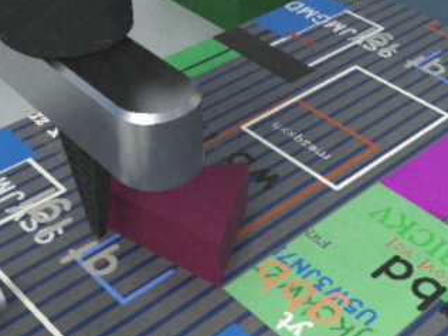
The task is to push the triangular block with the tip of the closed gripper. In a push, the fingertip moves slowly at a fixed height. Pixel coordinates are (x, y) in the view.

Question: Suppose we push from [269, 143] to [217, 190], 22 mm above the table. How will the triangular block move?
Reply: It slides, and turns clockwise by about 20° (seen from above).
